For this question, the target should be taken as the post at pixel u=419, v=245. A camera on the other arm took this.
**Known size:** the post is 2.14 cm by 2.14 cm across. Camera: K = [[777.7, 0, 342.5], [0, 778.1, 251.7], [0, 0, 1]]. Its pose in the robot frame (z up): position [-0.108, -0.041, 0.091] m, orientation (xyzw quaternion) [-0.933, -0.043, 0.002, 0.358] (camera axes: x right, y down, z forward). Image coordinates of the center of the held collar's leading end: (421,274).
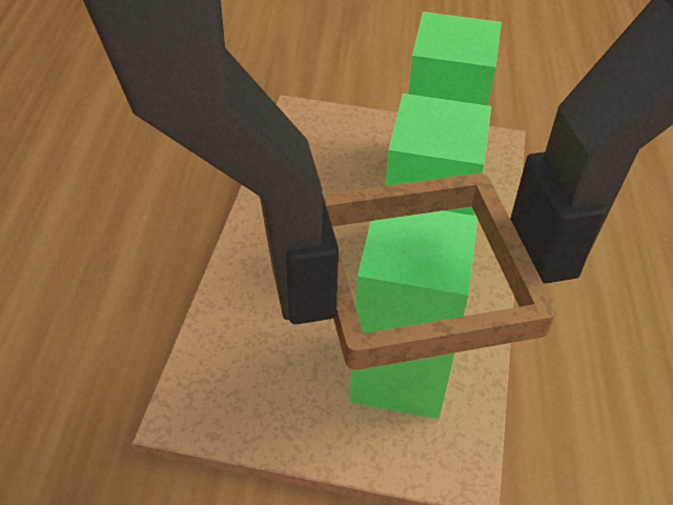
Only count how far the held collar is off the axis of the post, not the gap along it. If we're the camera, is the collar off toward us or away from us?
toward us
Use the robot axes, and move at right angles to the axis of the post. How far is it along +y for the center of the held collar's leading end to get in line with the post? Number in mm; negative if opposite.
15.0
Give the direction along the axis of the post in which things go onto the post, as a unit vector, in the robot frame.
[0.00, 0.00, -1.00]
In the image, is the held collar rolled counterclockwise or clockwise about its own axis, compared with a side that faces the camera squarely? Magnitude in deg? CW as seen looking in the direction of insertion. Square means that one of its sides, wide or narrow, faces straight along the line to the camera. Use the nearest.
Counterclockwise, 23°
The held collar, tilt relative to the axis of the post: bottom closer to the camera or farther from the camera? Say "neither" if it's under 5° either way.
neither
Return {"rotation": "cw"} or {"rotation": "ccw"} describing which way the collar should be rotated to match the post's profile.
{"rotation": "cw"}
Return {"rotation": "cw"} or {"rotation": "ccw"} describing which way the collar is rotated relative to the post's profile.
{"rotation": "ccw"}
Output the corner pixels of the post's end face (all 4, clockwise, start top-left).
(376,200), (478,216), (468,295), (357,276)
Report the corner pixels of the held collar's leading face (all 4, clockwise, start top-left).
(305,218), (481,193), (551,336), (347,372)
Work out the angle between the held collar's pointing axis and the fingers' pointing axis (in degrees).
0°
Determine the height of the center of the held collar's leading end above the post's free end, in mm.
8.6 mm
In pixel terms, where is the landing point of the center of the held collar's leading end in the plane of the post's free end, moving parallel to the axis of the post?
(416,303)
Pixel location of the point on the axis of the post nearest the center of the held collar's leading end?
(424,214)
